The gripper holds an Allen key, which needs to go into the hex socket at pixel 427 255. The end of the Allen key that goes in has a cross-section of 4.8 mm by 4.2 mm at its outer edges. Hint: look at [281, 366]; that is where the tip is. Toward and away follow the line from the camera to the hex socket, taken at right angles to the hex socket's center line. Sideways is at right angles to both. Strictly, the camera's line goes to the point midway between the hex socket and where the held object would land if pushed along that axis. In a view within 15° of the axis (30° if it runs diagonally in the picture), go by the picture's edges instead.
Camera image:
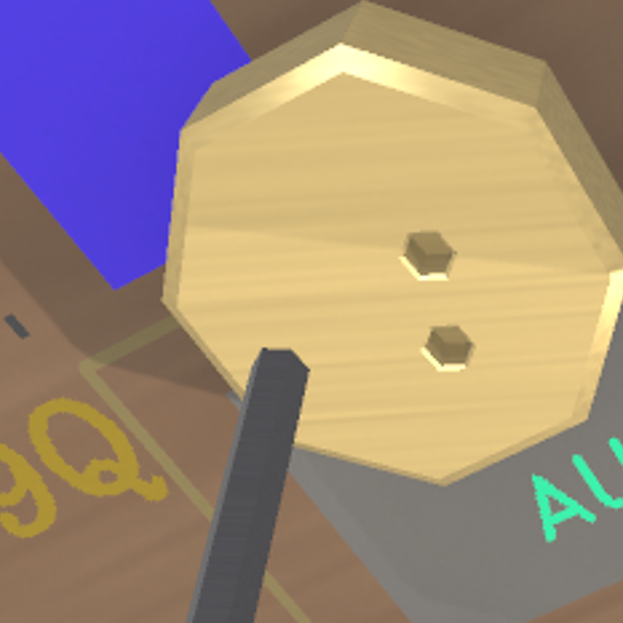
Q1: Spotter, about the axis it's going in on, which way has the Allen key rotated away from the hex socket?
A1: Clockwise
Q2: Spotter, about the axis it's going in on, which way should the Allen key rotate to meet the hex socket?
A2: Counterclockwise
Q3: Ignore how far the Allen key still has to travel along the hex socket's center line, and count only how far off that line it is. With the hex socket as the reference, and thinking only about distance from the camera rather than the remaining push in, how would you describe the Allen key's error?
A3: Closer to the camera than the target
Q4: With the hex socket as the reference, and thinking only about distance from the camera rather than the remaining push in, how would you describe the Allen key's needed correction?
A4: Further from the camera
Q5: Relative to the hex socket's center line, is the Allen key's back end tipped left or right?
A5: right
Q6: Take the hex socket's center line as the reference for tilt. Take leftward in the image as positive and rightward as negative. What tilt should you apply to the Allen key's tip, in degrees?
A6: -5°
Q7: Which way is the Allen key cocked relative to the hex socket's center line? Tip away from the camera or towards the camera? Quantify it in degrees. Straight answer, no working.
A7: 10° towards
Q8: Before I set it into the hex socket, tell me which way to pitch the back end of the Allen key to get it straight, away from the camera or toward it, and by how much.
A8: Toward the camera by 10°
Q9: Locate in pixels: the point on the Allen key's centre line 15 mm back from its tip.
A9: [252, 486]
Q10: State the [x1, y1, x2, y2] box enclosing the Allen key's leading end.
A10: [253, 346, 309, 386]
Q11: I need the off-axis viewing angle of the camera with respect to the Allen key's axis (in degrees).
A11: 40
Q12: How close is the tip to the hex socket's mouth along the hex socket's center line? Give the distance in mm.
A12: 42.7 mm
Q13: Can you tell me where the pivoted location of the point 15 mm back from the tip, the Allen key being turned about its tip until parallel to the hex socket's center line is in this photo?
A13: [243, 457]
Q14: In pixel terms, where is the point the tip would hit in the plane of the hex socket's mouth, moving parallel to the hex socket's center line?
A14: [362, 173]
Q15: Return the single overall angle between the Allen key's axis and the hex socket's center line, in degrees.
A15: 11
